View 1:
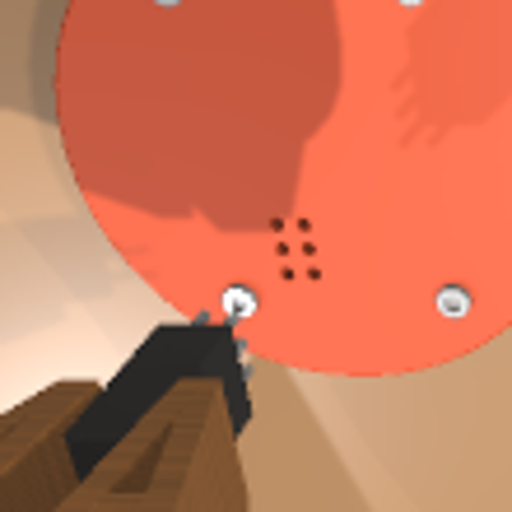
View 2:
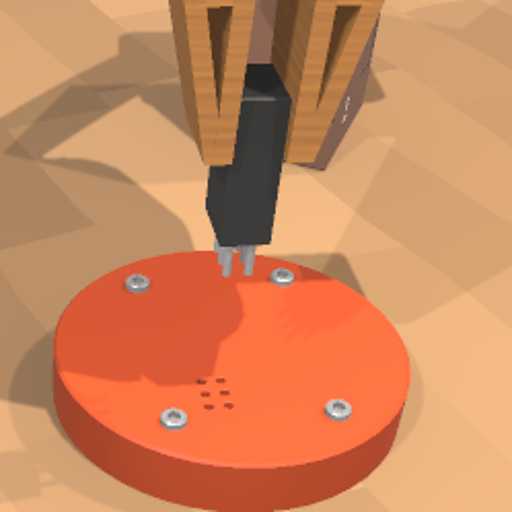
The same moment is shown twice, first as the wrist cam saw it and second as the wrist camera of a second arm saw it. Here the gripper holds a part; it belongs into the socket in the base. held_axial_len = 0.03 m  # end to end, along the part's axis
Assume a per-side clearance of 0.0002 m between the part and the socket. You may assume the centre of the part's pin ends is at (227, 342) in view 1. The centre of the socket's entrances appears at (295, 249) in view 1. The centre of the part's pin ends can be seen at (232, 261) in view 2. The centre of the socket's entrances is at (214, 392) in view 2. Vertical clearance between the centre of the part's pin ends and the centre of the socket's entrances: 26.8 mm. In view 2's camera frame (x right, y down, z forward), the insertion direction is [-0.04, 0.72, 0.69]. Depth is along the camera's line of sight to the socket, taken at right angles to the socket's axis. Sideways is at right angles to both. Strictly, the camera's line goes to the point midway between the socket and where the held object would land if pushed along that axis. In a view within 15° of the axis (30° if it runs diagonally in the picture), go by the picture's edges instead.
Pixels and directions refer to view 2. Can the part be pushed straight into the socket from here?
Yes. It's lined up and straight, so push it straight in.
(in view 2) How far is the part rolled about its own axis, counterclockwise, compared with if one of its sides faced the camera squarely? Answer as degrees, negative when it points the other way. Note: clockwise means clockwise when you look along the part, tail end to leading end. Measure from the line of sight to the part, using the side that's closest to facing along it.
16
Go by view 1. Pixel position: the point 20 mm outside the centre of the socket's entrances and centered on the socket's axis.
(245, 316)
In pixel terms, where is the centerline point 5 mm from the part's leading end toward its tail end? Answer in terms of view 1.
(211, 363)
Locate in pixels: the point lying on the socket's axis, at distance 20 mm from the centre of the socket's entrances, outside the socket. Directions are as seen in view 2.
(227, 297)
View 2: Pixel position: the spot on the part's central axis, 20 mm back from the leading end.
(247, 146)
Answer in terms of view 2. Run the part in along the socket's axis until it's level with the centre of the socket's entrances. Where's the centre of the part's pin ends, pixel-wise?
(215, 392)
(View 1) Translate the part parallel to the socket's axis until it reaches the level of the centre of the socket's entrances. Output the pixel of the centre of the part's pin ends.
(296, 249)
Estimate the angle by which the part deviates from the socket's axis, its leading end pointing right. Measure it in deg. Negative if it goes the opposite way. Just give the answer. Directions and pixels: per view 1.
0
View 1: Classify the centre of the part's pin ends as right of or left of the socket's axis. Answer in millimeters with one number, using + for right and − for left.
0.1
